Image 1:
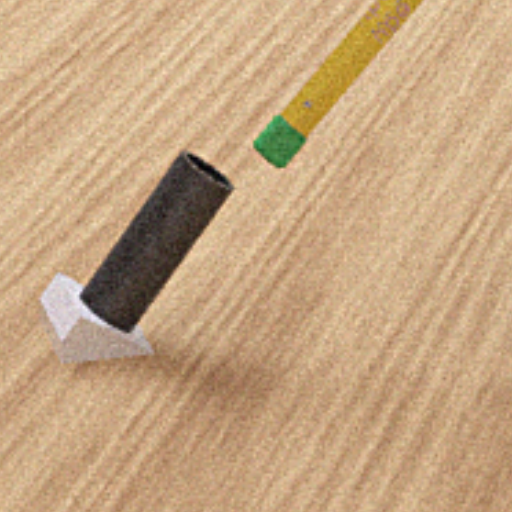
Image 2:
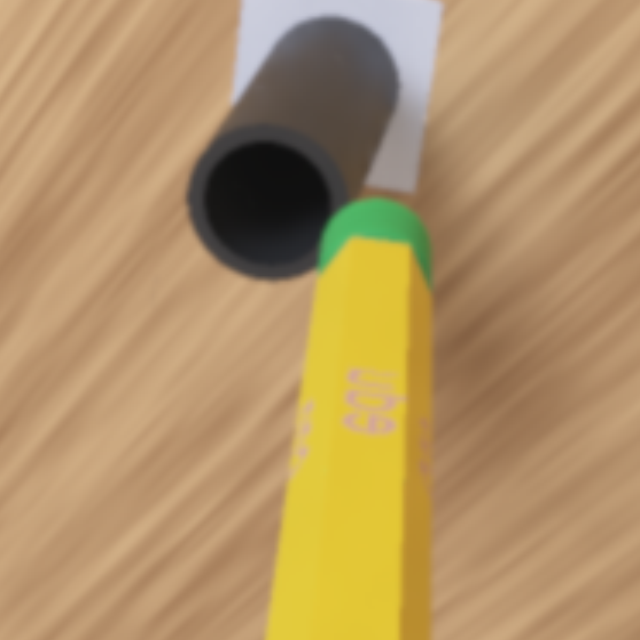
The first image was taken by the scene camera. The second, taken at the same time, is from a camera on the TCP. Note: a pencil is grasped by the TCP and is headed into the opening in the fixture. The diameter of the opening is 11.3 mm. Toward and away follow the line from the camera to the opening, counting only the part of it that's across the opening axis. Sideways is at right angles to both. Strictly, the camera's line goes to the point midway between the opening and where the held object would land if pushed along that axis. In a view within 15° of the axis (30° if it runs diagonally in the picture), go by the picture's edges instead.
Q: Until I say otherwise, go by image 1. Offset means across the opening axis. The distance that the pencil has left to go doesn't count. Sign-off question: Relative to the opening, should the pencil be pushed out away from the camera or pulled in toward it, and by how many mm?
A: In toward the camera, 5.8 mm

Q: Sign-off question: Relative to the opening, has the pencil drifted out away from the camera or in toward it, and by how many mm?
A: Out away from the camera, 5.8 mm

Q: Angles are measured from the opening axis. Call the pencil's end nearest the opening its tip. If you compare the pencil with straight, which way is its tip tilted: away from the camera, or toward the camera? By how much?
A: Toward the camera, 3.4 degrees

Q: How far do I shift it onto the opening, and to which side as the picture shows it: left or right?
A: 8.7 mm to the left

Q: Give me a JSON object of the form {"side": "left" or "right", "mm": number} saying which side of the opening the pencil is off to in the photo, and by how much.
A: {"side": "right", "mm": 8.7}

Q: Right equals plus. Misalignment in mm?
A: 8.7 mm

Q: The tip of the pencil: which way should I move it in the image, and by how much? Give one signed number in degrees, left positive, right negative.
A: -4.4°

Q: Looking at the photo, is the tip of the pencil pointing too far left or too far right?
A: It's pointing too far left.
